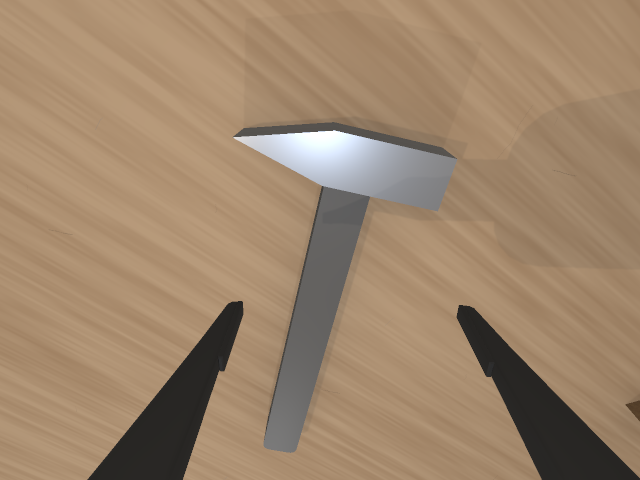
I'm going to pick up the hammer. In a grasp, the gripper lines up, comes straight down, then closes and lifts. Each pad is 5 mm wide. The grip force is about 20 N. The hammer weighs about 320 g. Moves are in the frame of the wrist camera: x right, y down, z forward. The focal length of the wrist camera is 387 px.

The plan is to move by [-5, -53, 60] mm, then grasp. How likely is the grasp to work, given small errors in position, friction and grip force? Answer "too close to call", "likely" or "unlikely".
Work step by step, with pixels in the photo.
Open fingertips: [259, 167] and [399, 169]
Their height above the table: 5 mm
Way in: a finger hits the hammer at [406, 184].
Answer: unlikely
